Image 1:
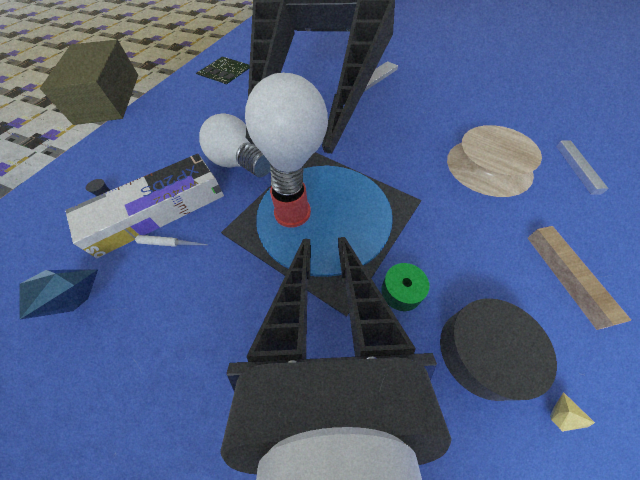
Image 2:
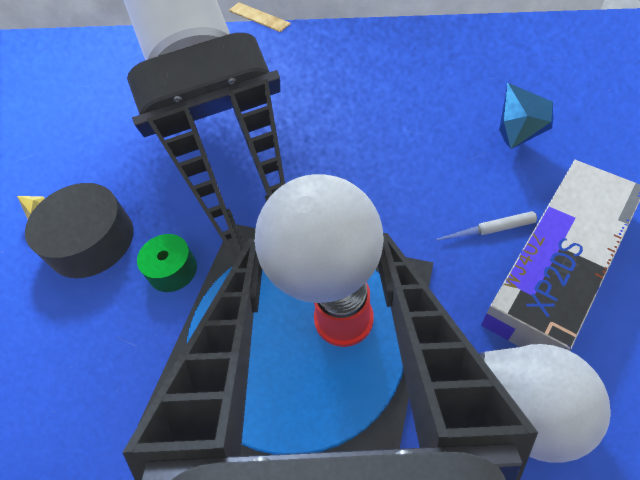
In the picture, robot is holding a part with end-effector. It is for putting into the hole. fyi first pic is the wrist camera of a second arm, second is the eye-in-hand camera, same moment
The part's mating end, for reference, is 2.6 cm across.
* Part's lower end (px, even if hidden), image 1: (287, 184)
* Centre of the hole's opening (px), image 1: (288, 189)
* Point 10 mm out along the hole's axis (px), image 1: (286, 181)
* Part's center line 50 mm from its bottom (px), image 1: (287, 130)
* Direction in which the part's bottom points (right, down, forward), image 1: [-0.12, 0.55, 0.83]
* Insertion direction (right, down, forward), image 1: [0.02, 0.53, 0.85]
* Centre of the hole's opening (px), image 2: (341, 294)
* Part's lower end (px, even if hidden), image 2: (342, 292)
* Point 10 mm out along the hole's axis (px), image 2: (340, 285)
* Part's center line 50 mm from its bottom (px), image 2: (322, 247)
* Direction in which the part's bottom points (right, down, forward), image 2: [0.21, 0.48, 0.85]
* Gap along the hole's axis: 4.5 mm
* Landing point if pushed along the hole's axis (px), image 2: (343, 296)
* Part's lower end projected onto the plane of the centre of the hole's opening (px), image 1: (287, 188)
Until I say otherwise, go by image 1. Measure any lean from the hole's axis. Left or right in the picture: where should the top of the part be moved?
Left
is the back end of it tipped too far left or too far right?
right
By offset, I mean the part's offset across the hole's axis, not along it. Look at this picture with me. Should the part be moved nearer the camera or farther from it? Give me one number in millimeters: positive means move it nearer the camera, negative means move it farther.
+1.6 mm
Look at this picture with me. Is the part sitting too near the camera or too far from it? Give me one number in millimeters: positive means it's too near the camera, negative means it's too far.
-1.6 mm
